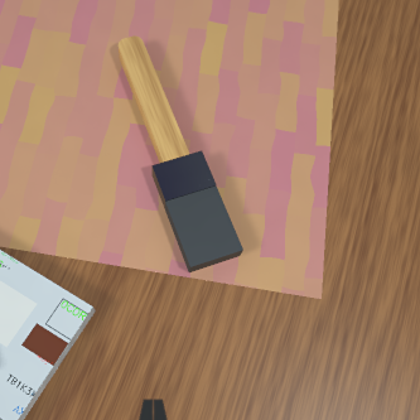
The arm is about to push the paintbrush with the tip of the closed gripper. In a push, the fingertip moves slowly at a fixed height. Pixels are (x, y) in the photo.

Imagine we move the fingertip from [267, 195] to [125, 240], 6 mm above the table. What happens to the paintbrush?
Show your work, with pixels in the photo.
In the photo, it goes mostly left.
The center of mass is at [174, 158].
The push's line passes below the center of mass.
Pushing left, below the center of mass, turns it clockwise.
Answer: It slides, and turns clockwise by about 40° (seen from above).
